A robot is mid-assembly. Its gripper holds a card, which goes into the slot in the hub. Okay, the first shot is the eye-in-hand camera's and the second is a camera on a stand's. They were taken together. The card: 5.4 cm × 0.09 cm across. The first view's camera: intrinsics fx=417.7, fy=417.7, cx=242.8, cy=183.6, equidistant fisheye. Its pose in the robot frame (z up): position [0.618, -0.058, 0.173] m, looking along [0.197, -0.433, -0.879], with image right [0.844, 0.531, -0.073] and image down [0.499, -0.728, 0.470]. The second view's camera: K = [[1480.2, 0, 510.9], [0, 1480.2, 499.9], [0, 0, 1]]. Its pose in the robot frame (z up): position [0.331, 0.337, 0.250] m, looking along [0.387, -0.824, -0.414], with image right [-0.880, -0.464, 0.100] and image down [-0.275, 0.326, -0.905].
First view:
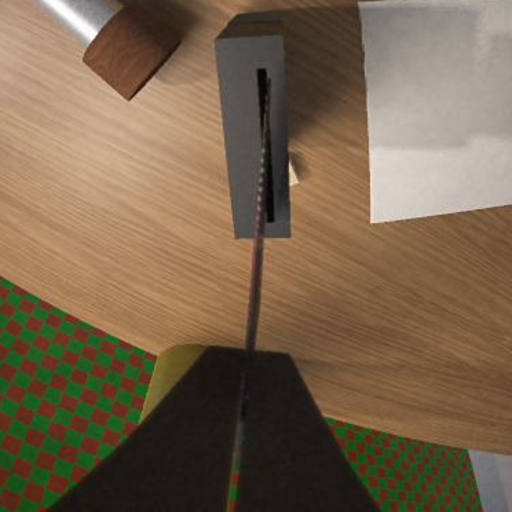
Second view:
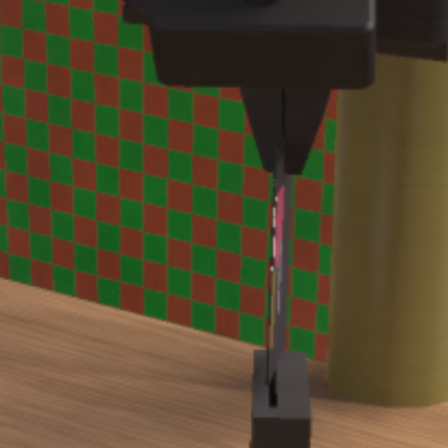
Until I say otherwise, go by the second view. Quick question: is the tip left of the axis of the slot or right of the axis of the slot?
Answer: right

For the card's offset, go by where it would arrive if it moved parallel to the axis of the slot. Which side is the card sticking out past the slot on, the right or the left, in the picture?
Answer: right

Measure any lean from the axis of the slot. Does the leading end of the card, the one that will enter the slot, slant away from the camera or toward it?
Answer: toward

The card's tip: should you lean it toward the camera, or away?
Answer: away

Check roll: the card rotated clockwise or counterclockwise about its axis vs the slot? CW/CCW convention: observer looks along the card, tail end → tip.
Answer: clockwise

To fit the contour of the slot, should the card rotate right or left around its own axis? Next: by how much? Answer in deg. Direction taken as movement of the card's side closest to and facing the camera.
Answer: right, 8°
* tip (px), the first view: [262, 159]
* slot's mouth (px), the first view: [266, 151]
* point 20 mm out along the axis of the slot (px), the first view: [265, 179]
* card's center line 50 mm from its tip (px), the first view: [254, 266]
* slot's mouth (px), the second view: [272, 380]
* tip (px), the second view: [276, 365]
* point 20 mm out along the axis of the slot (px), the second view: [274, 331]
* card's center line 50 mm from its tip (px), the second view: [281, 236]
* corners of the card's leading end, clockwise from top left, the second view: [283, 346], [285, 346], [268, 385], [266, 384]
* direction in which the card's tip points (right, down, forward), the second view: [-0.10, 0.92, 0.37]
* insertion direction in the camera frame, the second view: [-0.10, 0.90, 0.41]
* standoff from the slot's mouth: 6 mm
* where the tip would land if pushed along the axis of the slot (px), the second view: [275, 380]
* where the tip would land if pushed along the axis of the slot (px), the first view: [263, 151]

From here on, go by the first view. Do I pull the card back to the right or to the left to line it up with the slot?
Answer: right

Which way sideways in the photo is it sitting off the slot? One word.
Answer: left
